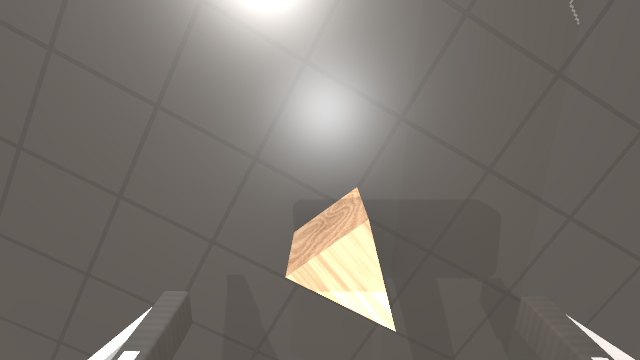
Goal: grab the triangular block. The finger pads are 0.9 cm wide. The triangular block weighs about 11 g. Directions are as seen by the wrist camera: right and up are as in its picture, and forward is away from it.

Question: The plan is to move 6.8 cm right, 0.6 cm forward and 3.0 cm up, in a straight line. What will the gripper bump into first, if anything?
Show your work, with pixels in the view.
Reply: Path of the gripper's tip: [354, 309] to [573, 204]
Height above the table: 3.8 cm to 2.4 cm
After 3.4 cm, a finger hits the triangular block at [297, 272].
Answer: The triangular block
